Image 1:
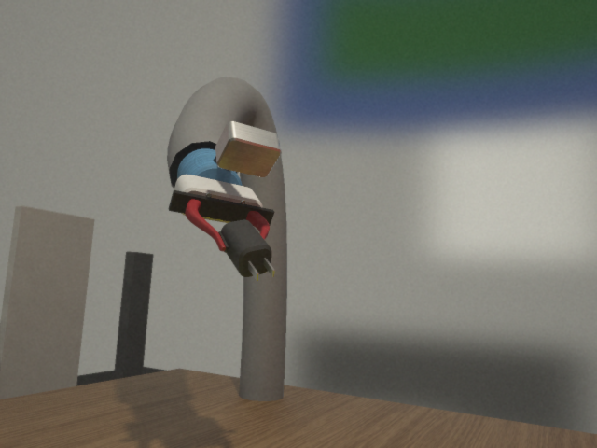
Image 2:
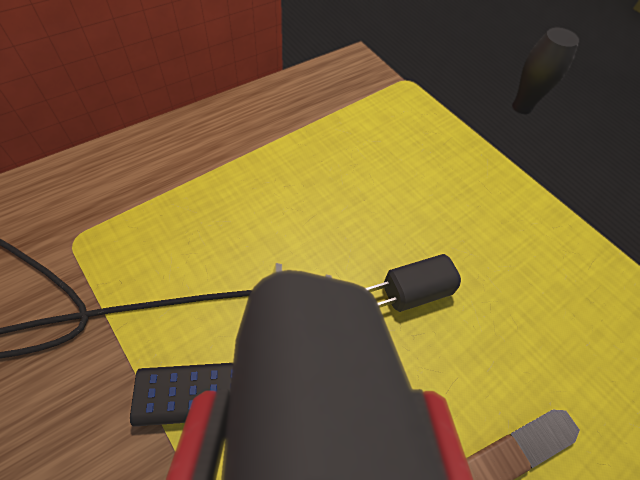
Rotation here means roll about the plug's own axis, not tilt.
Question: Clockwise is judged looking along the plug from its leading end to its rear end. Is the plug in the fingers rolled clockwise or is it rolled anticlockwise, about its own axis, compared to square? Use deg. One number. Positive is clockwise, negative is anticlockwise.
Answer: -18
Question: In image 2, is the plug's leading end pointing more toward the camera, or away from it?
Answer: away
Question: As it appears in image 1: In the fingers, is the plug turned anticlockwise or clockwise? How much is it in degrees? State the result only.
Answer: anticlockwise, 18 degrees
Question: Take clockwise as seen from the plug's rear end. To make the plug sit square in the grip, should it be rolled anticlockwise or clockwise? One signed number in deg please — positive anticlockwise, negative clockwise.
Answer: 18
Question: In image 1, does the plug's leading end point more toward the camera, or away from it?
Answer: toward
